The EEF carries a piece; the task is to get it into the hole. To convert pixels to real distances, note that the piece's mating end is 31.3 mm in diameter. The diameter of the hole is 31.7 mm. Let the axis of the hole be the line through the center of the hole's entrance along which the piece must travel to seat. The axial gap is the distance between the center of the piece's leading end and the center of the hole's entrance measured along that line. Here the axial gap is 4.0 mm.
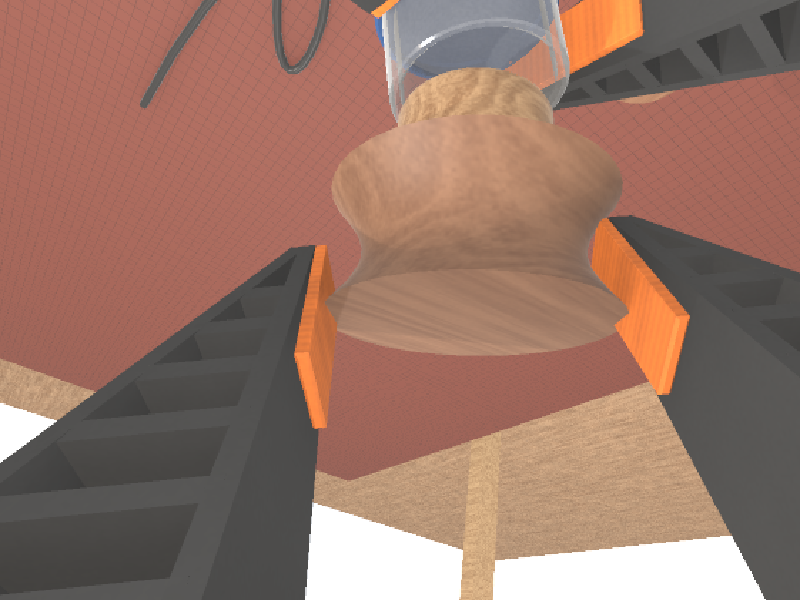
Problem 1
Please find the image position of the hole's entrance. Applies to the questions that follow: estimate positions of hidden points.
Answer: (478, 95)
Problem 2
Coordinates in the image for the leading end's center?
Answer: (474, 119)
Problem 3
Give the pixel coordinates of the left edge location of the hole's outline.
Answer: (403, 111)
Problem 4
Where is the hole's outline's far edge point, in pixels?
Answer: (485, 141)
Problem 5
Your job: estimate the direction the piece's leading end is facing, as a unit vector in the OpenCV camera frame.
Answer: [0.04, -0.97, 0.24]
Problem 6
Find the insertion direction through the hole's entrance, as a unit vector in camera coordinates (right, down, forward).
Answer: [-0.09, -0.96, 0.28]
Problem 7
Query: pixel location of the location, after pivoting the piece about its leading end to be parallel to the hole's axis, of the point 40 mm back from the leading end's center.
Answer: (501, 302)
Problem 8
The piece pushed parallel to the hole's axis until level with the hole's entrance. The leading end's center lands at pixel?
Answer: (472, 103)
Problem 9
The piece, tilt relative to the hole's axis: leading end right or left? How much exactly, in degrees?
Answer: Right, 8.1°
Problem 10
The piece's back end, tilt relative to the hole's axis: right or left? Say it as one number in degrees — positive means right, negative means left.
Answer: -8.1
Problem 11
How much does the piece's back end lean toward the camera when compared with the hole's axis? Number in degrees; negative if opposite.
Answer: -0.9
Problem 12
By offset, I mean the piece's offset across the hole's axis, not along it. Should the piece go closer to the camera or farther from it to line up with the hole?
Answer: Closer
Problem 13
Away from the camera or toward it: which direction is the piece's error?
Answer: Away from the camera.
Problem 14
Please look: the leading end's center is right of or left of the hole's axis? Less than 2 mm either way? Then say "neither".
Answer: neither
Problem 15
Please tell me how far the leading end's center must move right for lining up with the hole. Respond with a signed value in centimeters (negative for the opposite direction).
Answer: +0.15
